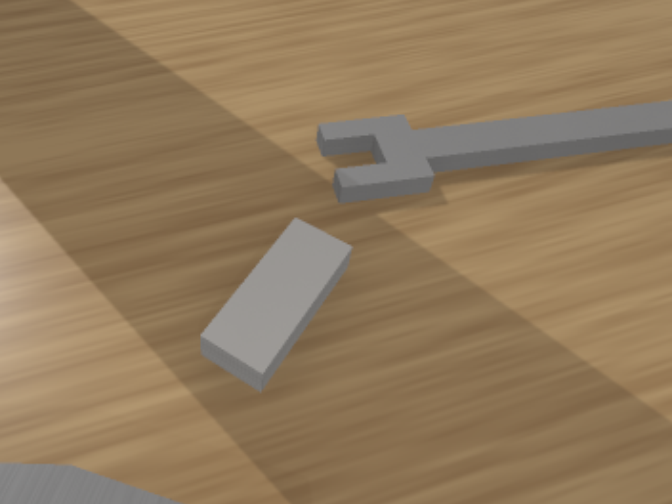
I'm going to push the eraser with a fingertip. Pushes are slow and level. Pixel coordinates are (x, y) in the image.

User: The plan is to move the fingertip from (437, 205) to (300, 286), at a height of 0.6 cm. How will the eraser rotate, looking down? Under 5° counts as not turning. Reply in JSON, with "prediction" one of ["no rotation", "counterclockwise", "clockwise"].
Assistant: {"prediction": "no rotation"}
